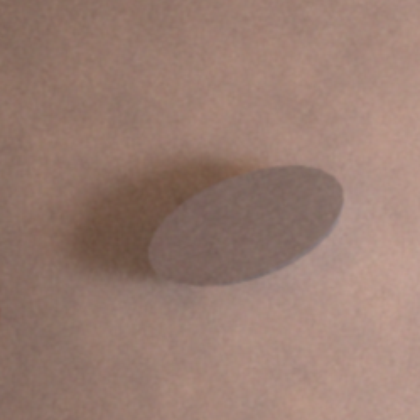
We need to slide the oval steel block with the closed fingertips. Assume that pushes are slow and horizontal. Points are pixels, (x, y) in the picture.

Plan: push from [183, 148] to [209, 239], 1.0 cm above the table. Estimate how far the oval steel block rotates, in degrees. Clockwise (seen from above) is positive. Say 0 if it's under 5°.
-32
